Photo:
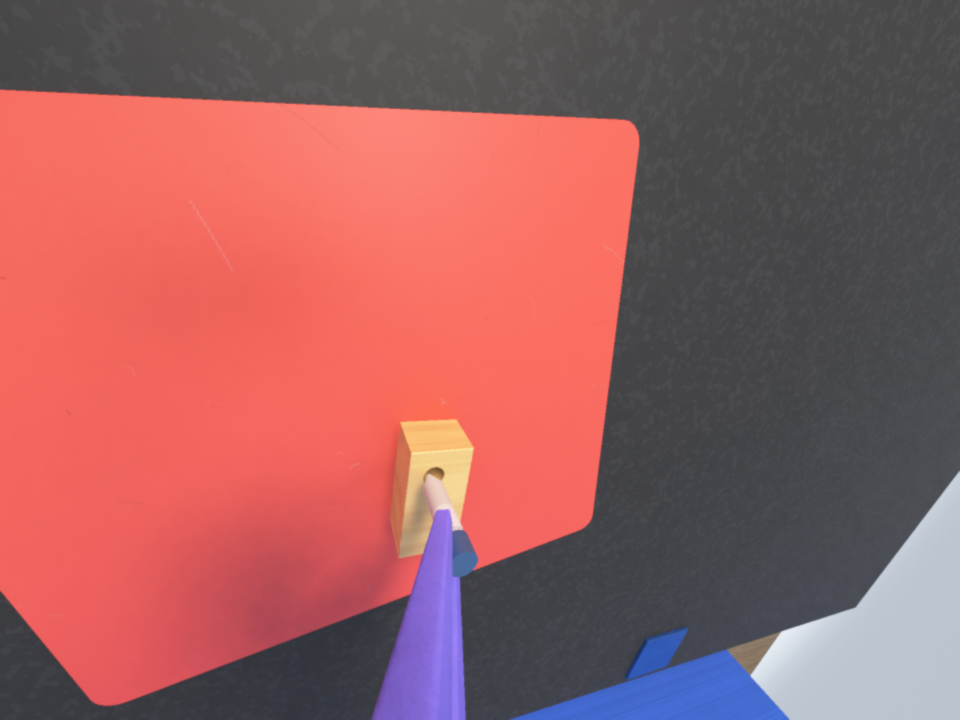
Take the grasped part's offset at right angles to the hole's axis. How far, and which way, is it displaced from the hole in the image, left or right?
2 mm left
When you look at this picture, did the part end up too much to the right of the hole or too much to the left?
left
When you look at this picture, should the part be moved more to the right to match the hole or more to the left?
right
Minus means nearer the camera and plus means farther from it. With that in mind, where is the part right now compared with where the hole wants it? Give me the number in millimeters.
-1 mm
